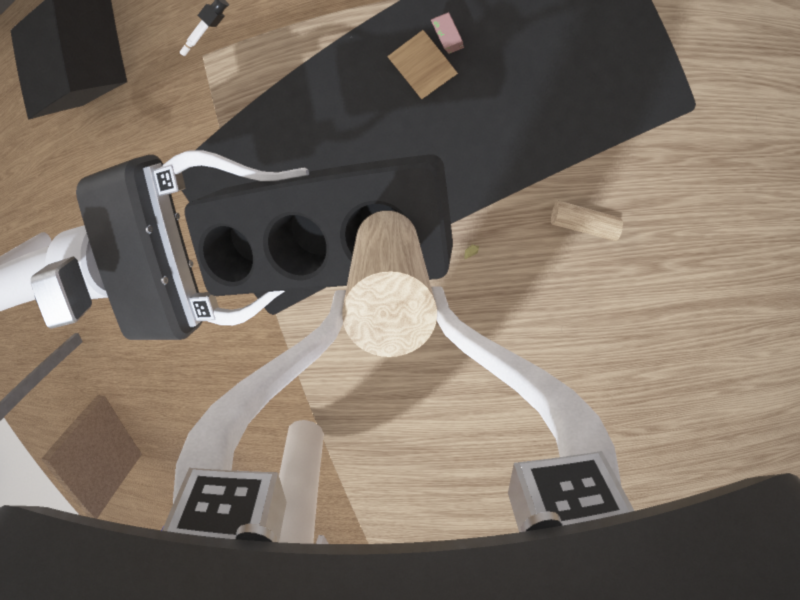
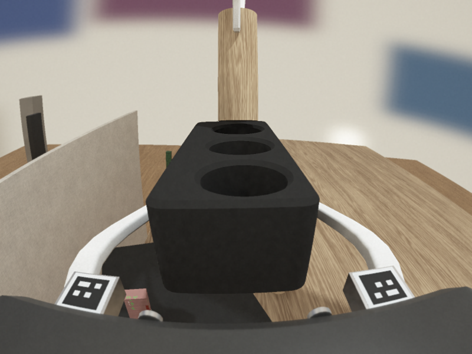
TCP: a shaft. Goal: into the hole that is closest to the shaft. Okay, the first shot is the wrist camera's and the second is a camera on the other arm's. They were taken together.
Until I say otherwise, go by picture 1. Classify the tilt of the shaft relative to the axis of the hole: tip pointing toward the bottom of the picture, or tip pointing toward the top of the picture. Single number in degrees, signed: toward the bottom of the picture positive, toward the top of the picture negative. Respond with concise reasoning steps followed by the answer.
Tip at (386, 240)
50 mm back along its center line: (388, 279)
If it were straight, that would be at (360, 281)
The difference has a component of 2.6 px toward the top of the picture
At about 2.56 px/mm, that's 2.6 / 2.56 = 1.0 mm
Its back end leans asin(1.0 / 50) = 1° that way, so its tip points toward the bottom of the picture
So: 1
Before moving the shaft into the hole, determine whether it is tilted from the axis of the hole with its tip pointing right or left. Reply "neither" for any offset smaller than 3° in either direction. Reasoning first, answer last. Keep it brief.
Tip at (386, 240)
50 mm back along its center line: (388, 279)
If it were straight, that would be at (360, 281)
The difference has a component of 27.5 px right
At about 2.71 px/mm, that's 27.5 / 2.71 = 10.1 mm
Its back end leans asin(10.1 / 50) = 12° that way, so its tip points left
So: Left
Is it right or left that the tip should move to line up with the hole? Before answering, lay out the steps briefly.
Tip at (386, 240), hole at (376, 238)
Gap along the axis ≈ 4.4 mm
Pushed straight in, it lands at (388, 237)
Its miss has a component of 12.0 px right
Scale that way ≈ 2.06 px/mm
Offset = 12.0 / 2.06 = 5.8 mm
So: Left
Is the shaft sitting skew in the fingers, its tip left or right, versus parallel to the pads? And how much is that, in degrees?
0°
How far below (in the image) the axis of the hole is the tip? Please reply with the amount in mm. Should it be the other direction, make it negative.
-0.5
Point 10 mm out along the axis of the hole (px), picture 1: (372, 244)
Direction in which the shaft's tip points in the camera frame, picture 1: [-0.04, -0.41, 0.91]
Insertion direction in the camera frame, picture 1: [0.17, -0.42, 0.89]
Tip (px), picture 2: (238, 120)
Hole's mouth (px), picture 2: (237, 128)
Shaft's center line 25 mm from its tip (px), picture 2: (237, 85)
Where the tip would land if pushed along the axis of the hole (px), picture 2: (238, 126)
